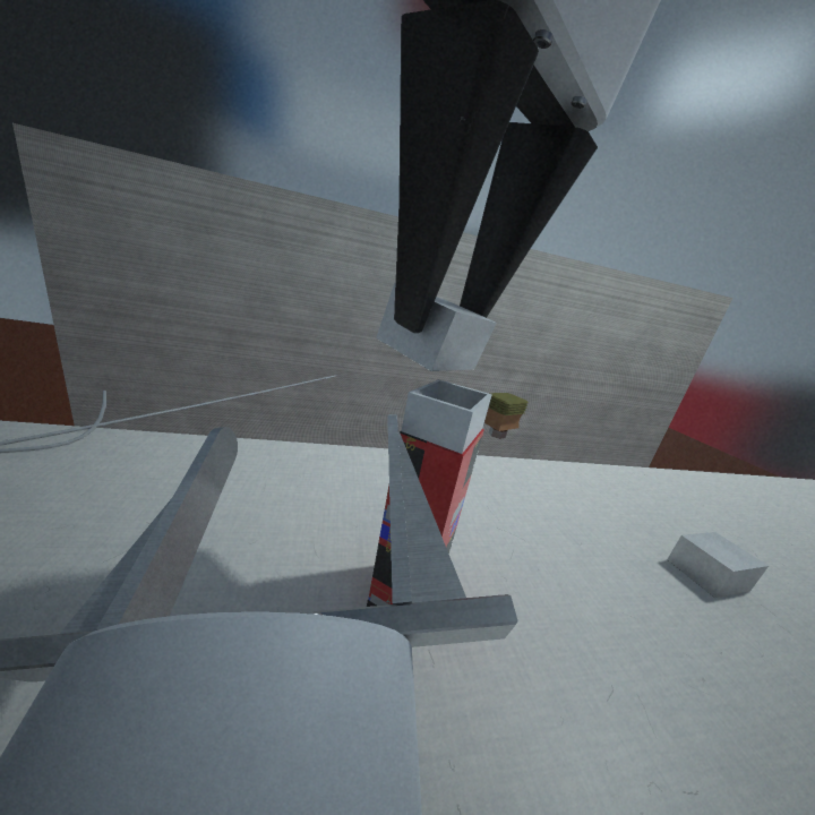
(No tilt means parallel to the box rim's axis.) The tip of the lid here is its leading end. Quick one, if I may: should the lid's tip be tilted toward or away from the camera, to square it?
Toward
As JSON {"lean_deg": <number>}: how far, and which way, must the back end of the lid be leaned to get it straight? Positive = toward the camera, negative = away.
{"lean_deg": -3}
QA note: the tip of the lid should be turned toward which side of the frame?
Right
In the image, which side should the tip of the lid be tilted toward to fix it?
Right
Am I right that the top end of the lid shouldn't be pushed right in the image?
Yes
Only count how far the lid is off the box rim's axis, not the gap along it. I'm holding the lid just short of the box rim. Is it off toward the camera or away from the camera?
It's off away from the camera.
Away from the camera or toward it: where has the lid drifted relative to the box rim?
Away from it
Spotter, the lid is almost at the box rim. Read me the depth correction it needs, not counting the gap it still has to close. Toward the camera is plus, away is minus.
+17 mm
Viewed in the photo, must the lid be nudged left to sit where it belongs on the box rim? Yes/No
No
